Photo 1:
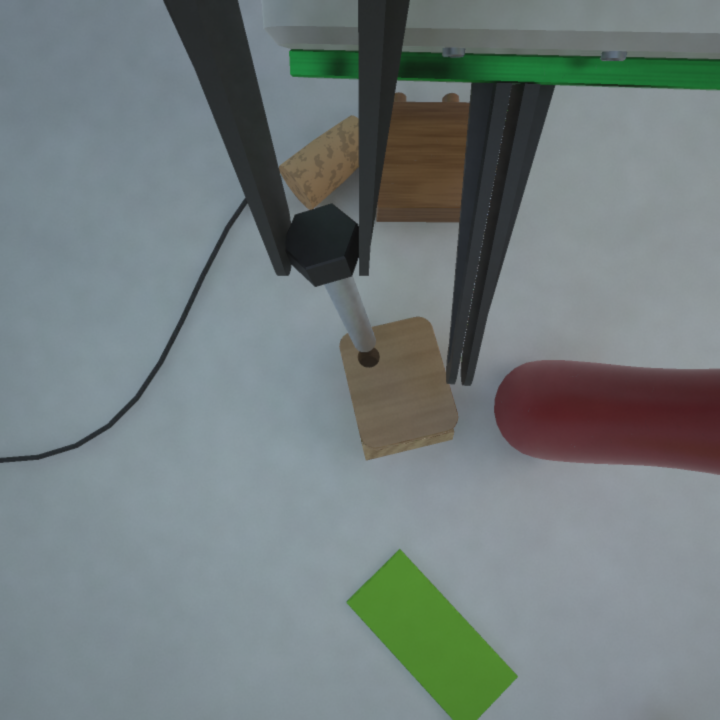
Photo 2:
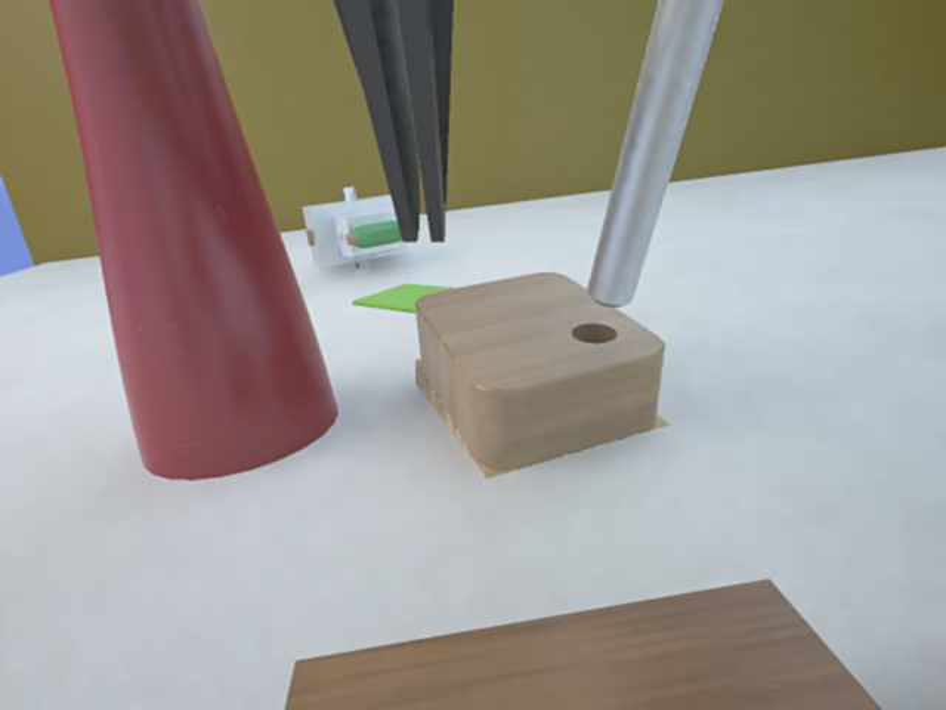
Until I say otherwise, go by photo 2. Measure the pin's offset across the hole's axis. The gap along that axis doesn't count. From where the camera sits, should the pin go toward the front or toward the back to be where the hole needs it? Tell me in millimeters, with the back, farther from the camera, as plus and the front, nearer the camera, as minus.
+3 mm
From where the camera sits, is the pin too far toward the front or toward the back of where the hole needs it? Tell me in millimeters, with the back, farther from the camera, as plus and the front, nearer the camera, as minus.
-3 mm
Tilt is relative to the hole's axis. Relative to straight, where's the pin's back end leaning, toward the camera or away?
It's leaning toward the camera.
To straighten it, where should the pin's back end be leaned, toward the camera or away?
It should be leaned away from the camera.
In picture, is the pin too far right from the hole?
Yes
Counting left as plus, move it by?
3 mm
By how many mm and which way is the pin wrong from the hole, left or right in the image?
3 mm right
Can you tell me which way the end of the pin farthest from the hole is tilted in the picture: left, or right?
Right
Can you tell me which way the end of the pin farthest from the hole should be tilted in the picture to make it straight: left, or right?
Left
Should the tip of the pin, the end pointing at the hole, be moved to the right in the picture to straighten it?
Yes
